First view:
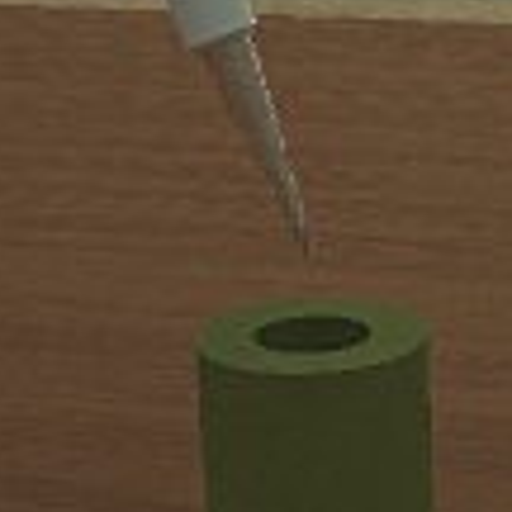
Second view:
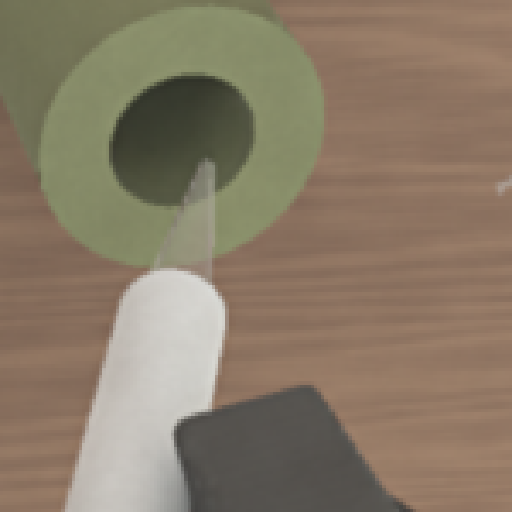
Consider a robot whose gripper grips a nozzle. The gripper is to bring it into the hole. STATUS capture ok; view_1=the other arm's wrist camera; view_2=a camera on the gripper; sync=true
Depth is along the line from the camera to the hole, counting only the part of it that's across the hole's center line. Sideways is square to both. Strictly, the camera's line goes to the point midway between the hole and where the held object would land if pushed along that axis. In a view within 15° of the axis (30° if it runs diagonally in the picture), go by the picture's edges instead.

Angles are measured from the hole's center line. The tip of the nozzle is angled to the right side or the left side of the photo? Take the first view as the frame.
It is angled to the right side.
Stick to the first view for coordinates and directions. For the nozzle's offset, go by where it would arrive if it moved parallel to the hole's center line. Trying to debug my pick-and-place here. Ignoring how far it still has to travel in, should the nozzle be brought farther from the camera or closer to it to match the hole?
Closer
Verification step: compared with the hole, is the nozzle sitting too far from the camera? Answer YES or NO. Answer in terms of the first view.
YES
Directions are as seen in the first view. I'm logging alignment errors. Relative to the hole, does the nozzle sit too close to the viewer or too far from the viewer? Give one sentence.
It sits too far from the viewer.
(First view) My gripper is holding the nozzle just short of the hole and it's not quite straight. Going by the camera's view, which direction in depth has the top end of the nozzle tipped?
Away from the camera
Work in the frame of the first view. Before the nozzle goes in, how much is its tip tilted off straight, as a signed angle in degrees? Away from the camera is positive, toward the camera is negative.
-9.2°
